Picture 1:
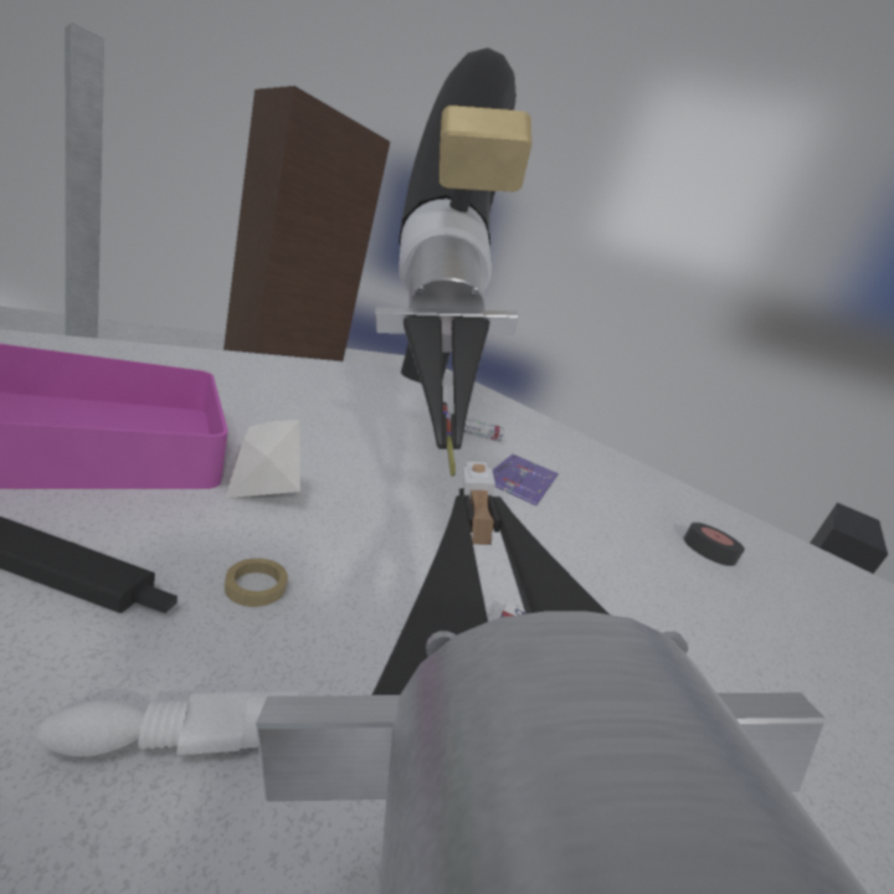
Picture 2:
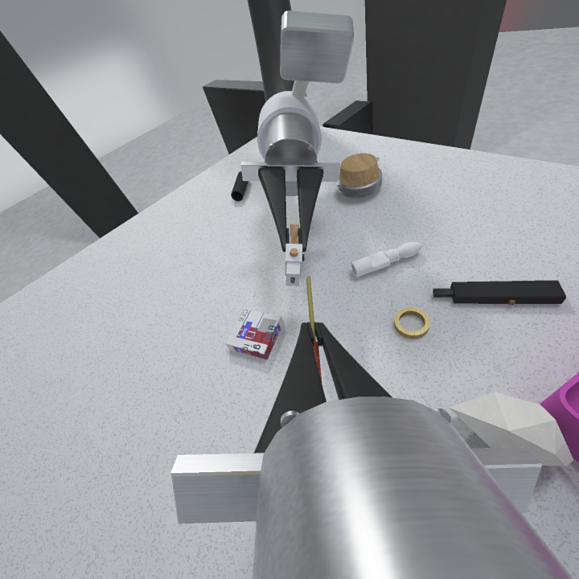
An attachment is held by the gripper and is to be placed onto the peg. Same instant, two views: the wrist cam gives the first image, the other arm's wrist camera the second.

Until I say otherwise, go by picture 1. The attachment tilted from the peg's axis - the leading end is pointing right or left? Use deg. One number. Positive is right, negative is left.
+3
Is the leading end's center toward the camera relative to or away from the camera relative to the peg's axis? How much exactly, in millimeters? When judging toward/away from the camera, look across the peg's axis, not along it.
away, 5 mm
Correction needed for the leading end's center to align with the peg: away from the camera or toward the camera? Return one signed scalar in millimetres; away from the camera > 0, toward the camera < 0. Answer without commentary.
-5
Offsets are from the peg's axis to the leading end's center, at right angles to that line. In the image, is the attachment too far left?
No
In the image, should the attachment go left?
Yes
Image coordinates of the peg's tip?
(452, 469)
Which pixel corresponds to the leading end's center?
(475, 475)
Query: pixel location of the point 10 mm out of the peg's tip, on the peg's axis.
(454, 478)
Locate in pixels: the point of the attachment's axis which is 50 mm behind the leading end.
(482, 530)
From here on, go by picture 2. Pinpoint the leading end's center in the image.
(292, 280)
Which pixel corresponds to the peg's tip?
(308, 278)
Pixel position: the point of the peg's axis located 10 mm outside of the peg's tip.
(307, 267)
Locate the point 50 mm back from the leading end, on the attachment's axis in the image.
(294, 230)
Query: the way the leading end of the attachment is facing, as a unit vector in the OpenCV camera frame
[-0.03, 0.80, -0.60]
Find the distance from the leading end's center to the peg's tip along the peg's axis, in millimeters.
0 mm
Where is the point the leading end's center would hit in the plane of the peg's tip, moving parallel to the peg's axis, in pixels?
(292, 280)
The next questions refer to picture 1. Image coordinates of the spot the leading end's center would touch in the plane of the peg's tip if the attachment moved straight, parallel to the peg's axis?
(475, 475)
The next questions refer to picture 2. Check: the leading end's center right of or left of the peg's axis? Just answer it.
left
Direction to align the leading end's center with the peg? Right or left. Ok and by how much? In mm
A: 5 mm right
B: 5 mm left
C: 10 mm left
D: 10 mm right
D
